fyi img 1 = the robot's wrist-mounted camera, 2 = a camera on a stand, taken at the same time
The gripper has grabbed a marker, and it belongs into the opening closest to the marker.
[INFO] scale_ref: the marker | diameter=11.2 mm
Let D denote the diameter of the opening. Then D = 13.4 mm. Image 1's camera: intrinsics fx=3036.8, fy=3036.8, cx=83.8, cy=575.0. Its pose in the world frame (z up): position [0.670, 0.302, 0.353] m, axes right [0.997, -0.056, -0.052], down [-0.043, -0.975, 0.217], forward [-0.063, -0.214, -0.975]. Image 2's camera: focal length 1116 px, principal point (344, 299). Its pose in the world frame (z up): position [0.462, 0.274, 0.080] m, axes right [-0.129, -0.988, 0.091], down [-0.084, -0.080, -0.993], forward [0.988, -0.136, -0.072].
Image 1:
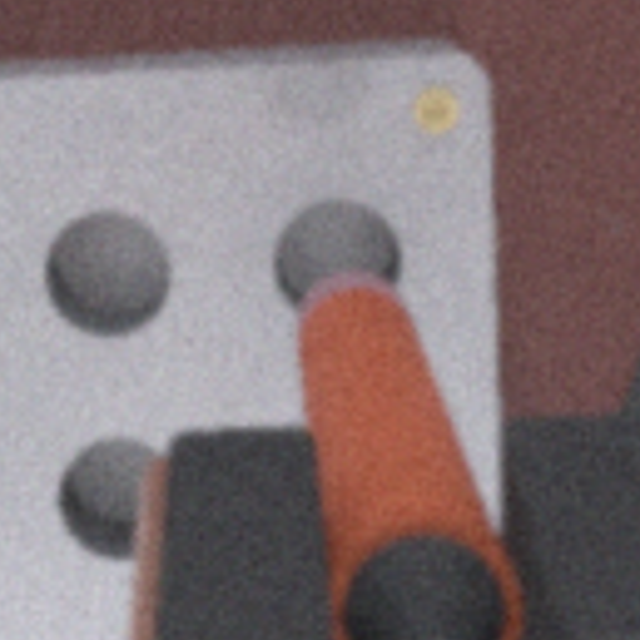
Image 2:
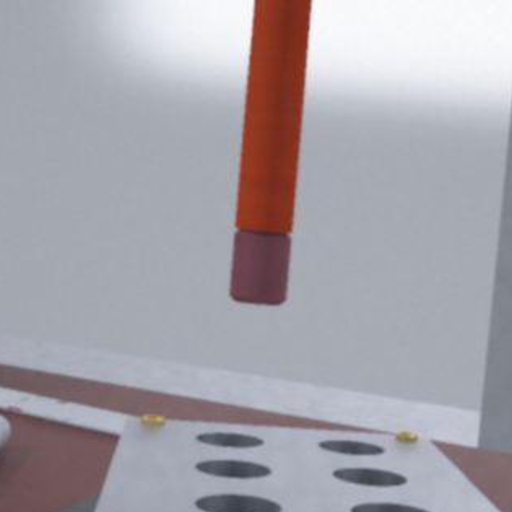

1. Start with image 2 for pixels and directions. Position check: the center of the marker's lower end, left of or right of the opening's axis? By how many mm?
Right, 3.1 mm
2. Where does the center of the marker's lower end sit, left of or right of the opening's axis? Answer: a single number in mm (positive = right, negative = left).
3.1
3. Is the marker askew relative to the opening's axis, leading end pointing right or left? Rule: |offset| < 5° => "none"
none
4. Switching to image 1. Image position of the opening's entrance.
(337, 263)
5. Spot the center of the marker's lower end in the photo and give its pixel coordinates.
(353, 328)
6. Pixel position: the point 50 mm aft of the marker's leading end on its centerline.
(374, 414)
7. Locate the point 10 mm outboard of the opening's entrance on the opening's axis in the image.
(340, 274)
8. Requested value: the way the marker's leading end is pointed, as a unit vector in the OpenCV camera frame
[0.05, -0.22, 0.97]
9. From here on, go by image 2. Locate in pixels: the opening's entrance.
(229, 439)
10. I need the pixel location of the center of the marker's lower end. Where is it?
(257, 302)
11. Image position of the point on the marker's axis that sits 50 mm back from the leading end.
(279, 42)
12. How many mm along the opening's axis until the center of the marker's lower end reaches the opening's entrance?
27.2 mm
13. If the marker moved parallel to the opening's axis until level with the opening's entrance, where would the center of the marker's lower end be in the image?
(245, 440)
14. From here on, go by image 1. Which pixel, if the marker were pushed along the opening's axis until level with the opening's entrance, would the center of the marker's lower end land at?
(344, 292)
